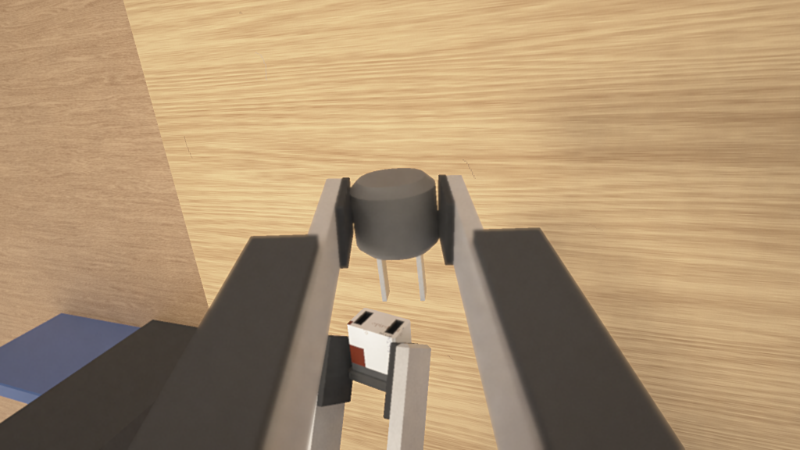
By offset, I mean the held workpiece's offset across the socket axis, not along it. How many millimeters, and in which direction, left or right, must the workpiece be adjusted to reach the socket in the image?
9.6 mm, left
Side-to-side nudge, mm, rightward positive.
-9.6 mm
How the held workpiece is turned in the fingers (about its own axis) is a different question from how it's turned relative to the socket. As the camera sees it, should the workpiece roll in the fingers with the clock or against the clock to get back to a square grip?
against the clock
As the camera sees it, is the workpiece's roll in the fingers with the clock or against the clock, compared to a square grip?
with the clock
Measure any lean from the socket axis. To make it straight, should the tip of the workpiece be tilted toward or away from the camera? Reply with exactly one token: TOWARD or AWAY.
AWAY
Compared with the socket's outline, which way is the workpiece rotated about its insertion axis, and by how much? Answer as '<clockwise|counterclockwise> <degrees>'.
counterclockwise 21.3
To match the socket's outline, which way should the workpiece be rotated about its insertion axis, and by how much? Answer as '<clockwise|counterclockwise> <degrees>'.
clockwise 21.3
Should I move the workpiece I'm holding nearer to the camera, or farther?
I should move it farther.
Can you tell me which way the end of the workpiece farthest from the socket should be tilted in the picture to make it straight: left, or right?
Right
